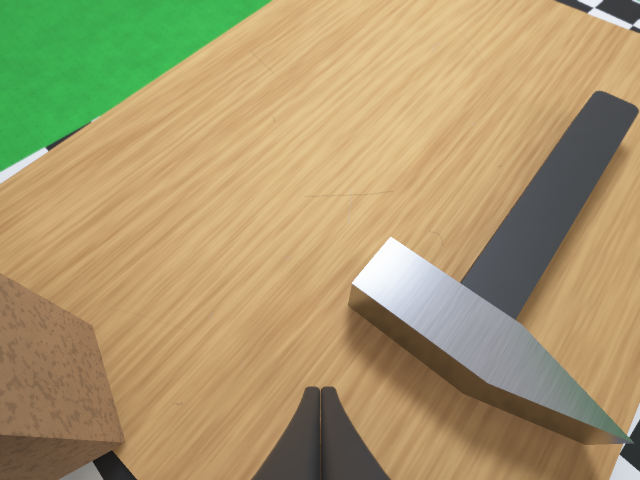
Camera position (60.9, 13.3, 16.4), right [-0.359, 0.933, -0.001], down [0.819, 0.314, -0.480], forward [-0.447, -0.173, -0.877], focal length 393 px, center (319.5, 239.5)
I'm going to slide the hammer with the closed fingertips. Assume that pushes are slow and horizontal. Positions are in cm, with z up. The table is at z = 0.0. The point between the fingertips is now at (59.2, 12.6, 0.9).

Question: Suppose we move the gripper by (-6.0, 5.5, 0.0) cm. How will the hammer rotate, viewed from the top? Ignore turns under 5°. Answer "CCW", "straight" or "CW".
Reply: straight

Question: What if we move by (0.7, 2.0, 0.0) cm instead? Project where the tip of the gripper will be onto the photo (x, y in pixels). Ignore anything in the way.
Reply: (368, 442)

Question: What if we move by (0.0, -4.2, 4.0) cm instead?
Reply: (188, 329)
